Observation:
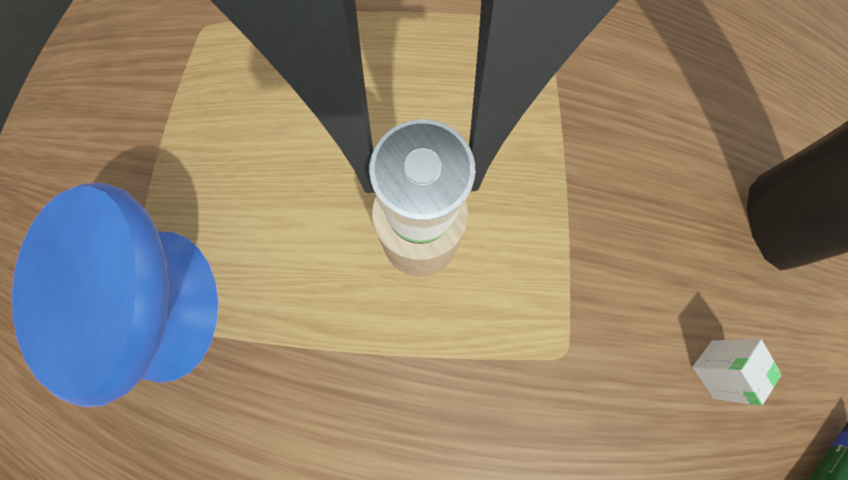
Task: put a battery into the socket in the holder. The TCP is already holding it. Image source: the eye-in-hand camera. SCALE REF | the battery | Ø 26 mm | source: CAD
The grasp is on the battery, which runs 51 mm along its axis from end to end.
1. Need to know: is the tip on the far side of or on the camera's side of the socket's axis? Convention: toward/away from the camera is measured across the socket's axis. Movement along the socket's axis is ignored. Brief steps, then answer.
Tip at [420, 207], socket at [419, 212]
Gap along the axis ≈ 16.3 mm
Pushed straight in, it lands at [420, 219]
Its miss has a component of 7.6 px towards the camera
Scale that way ≈ 2.37 px/mm
Offset = 7.6 / 2.37 = 3.2 mm
Answer: camera's side

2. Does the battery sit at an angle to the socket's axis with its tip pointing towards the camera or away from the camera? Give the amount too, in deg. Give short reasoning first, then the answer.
If it were straight, the battery would be seen about 18° from end-on
It's seen about 11° from end-on
Its back end leans 18 - 11 = 7° towards the camera, so its tip points away from the camera
Answer: away, 7 deg
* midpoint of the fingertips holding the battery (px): [421, 187]
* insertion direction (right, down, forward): [-0.01, 0.23, 0.97]
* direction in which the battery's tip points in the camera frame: [-0.02, 0.11, 0.99]
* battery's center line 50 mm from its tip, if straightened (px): [420, 145]
